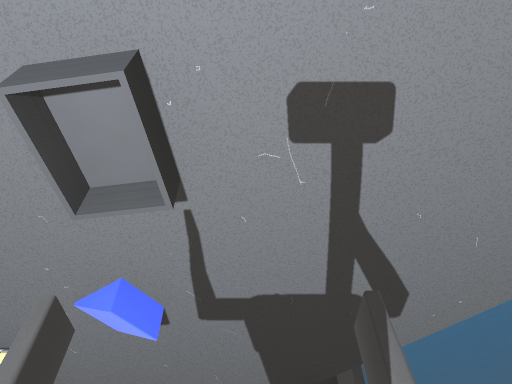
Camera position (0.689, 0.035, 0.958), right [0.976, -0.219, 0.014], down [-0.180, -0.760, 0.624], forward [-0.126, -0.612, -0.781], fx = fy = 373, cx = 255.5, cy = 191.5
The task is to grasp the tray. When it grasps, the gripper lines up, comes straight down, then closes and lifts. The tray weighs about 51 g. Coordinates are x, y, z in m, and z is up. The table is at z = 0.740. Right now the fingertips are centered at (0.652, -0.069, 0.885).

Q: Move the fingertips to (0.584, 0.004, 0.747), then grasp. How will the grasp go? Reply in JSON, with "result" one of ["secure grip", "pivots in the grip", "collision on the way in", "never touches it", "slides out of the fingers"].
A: {"result": "never touches it"}

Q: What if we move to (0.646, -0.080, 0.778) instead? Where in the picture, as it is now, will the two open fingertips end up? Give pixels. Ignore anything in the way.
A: (139, 163) and (308, 162)

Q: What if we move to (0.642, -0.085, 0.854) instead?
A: (93, 274) and (320, 271)
